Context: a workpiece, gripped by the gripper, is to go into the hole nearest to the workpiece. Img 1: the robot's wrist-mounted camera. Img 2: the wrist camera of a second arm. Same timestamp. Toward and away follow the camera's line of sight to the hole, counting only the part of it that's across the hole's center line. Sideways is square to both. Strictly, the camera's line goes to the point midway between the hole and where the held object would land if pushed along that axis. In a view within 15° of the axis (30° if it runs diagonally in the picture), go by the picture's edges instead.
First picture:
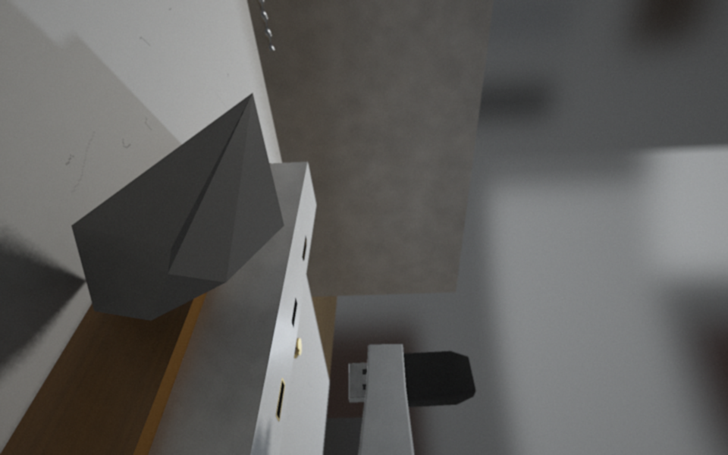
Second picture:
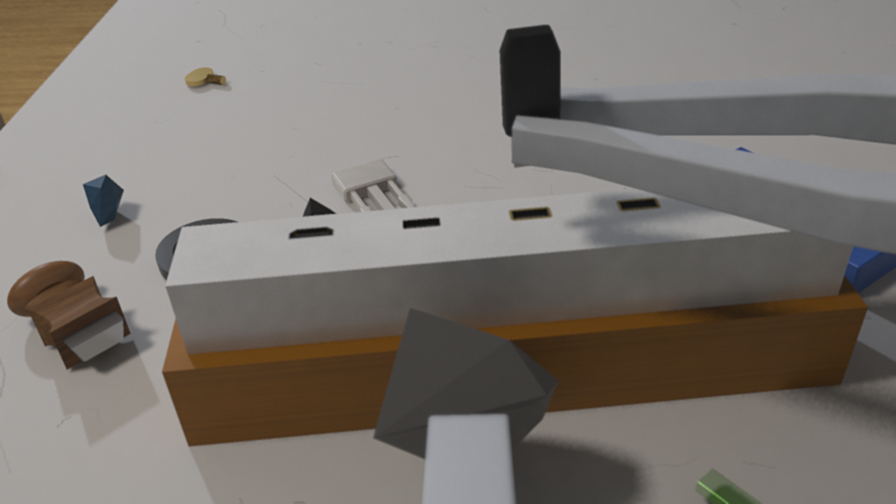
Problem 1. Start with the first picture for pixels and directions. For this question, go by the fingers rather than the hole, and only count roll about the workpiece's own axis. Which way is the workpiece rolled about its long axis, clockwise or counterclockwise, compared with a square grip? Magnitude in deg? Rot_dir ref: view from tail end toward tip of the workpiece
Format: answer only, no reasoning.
21° counterclockwise
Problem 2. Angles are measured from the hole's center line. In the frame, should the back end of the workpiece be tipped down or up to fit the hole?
down
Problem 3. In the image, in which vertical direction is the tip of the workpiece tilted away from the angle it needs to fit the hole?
Down
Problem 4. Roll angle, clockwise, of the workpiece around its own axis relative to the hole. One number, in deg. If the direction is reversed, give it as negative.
-2
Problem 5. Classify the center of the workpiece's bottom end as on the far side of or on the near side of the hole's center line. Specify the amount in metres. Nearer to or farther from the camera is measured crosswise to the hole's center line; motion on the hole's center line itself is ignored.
0.008 m to the near side
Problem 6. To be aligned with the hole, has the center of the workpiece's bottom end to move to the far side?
yes
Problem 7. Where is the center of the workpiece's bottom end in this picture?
(349, 382)
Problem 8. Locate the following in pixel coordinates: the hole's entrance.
(280, 399)
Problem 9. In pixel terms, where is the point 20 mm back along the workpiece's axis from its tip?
(406, 379)
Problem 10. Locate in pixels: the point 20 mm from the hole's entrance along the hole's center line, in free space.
(334, 397)
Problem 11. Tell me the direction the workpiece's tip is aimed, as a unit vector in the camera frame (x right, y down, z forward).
[-1.00, 0.05, 0.00]
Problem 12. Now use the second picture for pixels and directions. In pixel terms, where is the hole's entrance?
(530, 213)
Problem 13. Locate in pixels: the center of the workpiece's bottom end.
(531, 162)
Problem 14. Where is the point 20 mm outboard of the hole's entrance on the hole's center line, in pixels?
(531, 162)
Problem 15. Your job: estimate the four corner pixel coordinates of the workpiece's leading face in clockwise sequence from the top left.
(511, 161), (549, 156), (552, 163), (514, 168)
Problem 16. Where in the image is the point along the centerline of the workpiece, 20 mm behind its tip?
(530, 104)
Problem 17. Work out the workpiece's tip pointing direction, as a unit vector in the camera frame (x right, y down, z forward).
[0.08, 0.79, 0.60]
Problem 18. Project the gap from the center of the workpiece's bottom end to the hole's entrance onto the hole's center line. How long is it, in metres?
0.026 m
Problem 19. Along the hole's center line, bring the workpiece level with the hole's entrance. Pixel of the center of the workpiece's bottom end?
(530, 230)
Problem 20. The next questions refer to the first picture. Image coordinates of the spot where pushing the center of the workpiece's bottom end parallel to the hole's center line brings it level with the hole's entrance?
(275, 384)
